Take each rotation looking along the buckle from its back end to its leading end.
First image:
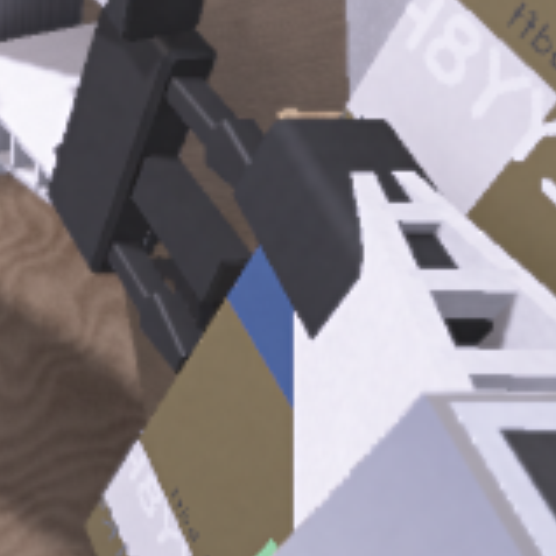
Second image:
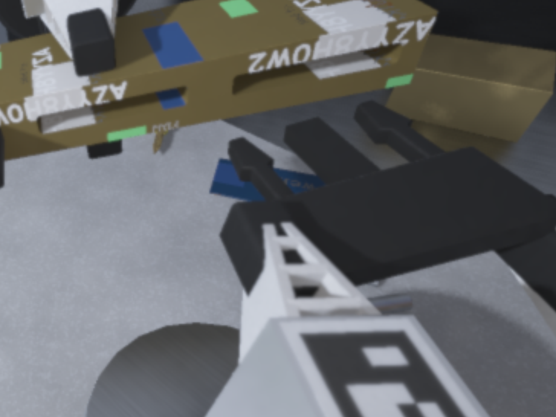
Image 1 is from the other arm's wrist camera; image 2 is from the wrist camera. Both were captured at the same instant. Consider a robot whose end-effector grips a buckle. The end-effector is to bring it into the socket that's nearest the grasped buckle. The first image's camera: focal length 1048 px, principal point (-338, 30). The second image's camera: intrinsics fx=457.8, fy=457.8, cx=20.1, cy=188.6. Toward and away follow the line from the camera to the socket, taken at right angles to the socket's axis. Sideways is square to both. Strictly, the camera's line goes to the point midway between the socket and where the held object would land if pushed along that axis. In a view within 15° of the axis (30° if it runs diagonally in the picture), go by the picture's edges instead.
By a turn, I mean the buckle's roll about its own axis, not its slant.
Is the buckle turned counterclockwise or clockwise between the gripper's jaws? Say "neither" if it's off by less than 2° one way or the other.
Counterclockwise
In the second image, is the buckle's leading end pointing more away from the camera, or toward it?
Away
